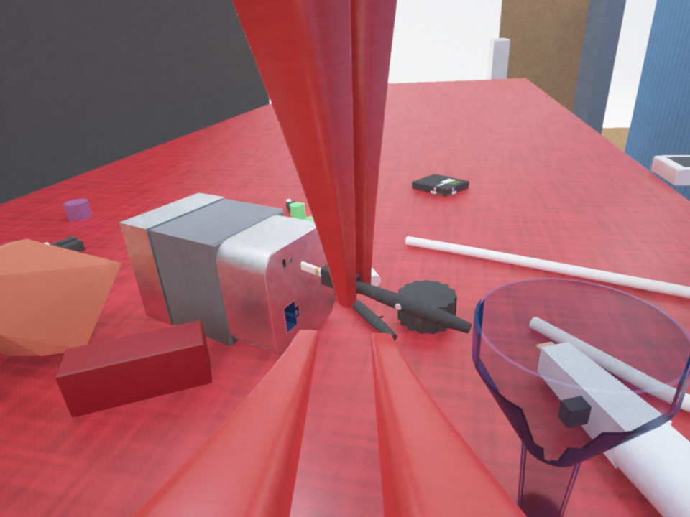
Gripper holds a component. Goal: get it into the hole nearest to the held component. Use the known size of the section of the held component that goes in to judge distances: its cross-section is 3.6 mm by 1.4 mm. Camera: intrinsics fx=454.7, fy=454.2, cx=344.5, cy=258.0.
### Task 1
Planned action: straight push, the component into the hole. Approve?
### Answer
Not yet. Swing the component's back end 6 deg up in the image and 3 deg towards the camera, pivoting on its tip. Turn it 5 deg clockwise, as seen from its back end. Move the component 1.0 mm down in the image and 0.5 mm away from the camera. Then guide it straight in.
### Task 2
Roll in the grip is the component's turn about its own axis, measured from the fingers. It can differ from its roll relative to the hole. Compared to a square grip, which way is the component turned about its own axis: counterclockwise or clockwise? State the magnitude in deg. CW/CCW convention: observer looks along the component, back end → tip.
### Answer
Hard to tell from this view: somewhere between 12 deg clockwise and 31 deg counterclockwise. I'd look again from closer, or from another side.
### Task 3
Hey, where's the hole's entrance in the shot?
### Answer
[284, 263]
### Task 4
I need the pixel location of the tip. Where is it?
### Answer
[302, 265]
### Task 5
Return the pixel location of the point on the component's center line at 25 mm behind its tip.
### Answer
[357, 286]
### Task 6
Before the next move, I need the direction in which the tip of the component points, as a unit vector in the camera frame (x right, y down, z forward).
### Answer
[-0.84, -0.29, 0.45]
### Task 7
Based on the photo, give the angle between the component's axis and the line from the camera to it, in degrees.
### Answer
58
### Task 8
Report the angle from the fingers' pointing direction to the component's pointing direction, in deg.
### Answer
96
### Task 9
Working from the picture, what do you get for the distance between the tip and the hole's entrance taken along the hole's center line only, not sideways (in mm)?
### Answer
8.9
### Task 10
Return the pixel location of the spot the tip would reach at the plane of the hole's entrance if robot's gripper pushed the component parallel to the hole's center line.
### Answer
[284, 261]
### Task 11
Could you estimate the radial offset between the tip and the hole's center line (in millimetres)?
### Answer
1.2
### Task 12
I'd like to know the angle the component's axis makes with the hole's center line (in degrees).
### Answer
7
